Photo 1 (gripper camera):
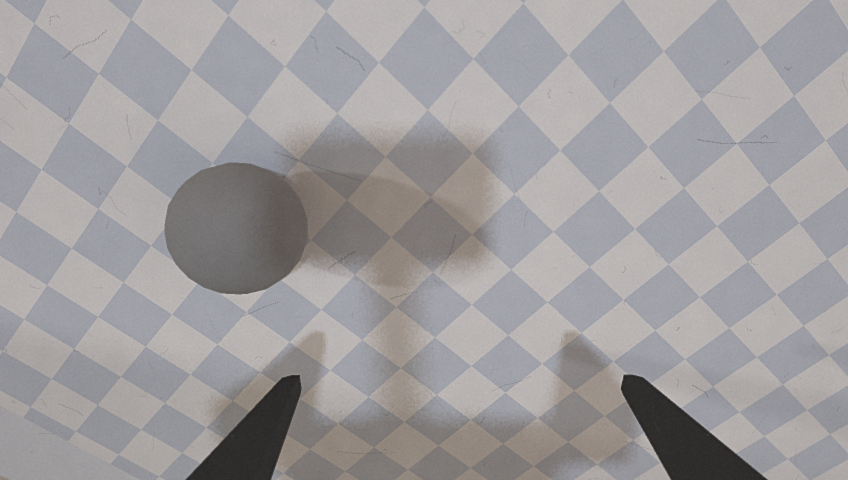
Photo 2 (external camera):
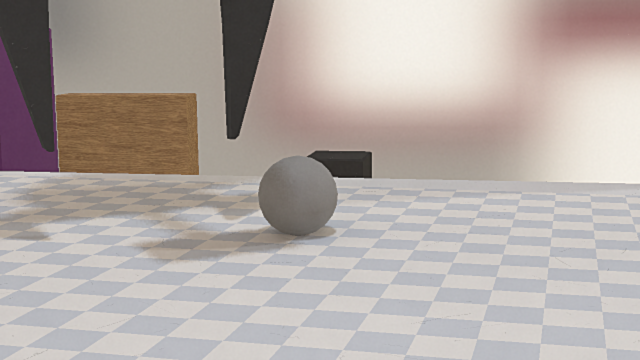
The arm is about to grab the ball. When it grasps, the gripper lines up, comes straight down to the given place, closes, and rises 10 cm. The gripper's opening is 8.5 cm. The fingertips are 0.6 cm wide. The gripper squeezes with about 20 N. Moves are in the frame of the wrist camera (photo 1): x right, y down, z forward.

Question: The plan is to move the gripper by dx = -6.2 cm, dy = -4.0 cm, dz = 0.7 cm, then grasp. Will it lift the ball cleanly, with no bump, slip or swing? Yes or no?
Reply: Yes

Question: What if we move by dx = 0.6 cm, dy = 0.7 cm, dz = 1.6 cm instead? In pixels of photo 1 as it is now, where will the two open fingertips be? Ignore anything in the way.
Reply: (336, 386) and (617, 386)

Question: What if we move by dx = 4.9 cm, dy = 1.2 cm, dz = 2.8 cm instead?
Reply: (474, 390) and (732, 390)

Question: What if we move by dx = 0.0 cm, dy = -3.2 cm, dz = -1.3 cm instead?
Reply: (284, 264) and (648, 264)
